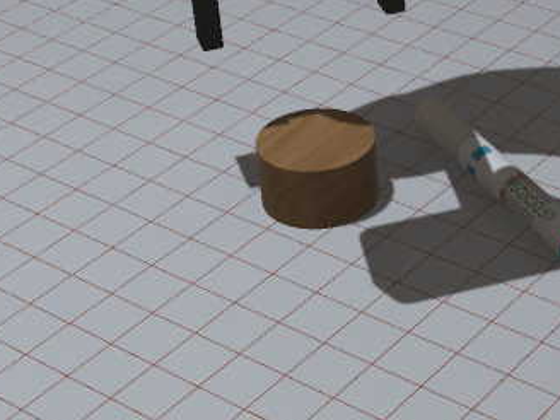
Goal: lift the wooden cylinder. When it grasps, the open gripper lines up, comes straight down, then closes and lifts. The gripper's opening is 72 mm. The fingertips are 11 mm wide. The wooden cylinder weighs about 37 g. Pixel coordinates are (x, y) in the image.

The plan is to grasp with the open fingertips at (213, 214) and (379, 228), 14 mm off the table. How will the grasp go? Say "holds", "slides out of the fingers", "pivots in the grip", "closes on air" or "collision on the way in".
closes on air
